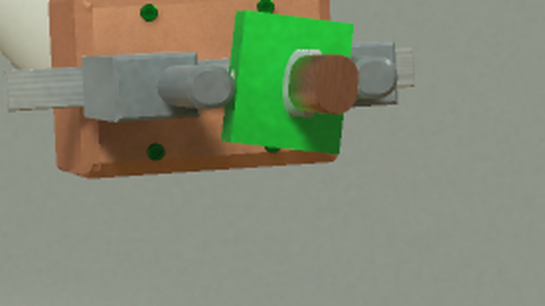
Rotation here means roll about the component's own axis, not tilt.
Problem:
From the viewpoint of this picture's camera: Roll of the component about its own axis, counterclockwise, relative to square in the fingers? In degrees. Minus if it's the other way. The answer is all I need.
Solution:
-10
